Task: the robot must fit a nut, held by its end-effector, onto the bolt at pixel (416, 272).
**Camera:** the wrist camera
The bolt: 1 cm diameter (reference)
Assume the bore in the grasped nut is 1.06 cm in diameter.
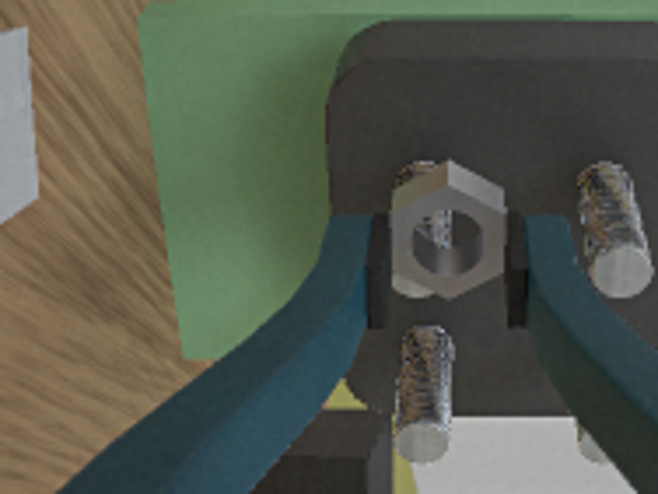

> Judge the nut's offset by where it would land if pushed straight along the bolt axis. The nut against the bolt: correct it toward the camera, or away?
away
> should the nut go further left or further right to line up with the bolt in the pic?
further left
